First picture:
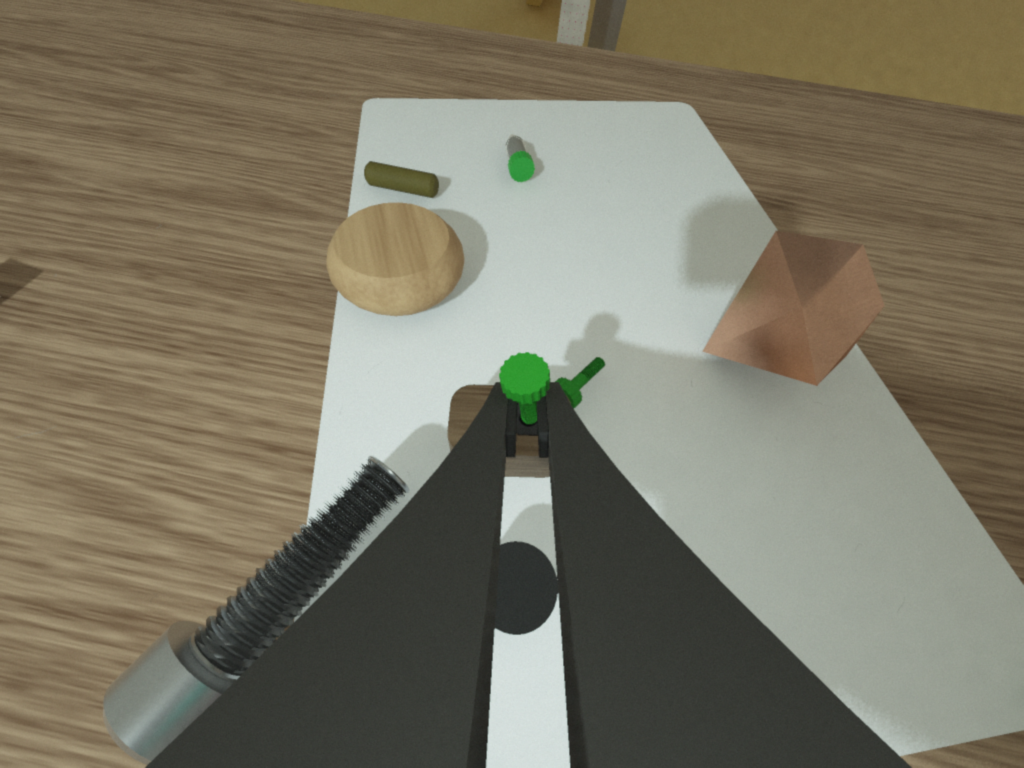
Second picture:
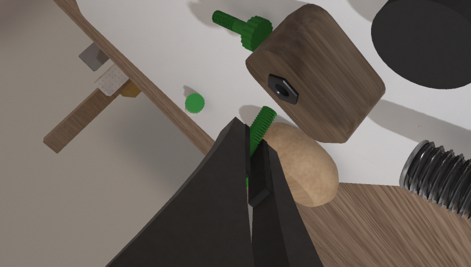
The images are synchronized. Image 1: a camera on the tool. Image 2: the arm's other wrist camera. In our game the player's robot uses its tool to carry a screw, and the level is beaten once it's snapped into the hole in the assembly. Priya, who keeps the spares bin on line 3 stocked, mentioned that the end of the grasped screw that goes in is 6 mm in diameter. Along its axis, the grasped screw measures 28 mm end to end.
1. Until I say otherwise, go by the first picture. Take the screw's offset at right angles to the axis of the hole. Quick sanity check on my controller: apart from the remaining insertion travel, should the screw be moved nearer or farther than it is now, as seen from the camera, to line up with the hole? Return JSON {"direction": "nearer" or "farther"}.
{"direction": "farther"}

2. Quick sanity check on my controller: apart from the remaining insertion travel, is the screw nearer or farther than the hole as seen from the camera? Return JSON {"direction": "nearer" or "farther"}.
{"direction": "nearer"}

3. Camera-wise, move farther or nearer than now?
Farther

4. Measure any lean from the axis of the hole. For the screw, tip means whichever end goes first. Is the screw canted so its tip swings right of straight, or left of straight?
Right

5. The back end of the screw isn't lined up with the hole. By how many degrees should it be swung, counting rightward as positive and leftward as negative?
+9°
